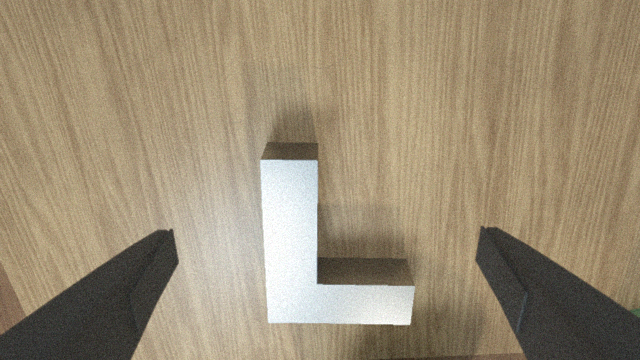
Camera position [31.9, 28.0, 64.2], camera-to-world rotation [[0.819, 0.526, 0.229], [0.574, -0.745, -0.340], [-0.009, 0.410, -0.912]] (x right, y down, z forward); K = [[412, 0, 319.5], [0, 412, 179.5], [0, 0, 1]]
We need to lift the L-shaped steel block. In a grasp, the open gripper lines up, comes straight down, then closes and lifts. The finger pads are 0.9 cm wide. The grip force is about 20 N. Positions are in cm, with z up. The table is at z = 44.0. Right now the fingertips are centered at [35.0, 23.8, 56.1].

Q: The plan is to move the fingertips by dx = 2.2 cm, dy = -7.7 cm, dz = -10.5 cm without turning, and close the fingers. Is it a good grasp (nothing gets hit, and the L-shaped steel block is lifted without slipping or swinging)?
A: Yes.

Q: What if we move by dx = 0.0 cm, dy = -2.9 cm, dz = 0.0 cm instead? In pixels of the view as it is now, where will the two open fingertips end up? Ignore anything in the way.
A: [125, 323] and [397, 322]

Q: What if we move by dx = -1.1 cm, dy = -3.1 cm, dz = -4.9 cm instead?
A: [153, 214] and [347, 213]

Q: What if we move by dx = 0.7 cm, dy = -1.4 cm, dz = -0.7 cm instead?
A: [186, 280] and [452, 278]

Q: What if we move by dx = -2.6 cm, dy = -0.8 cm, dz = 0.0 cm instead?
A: [55, 214] and [366, 211]

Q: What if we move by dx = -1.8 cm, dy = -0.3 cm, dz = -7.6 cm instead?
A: [194, 120] and [372, 118]

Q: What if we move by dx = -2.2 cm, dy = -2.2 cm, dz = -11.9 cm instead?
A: [194, 122] and [333, 120]

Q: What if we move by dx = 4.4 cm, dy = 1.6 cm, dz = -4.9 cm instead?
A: [354, 197] and [554, 195]
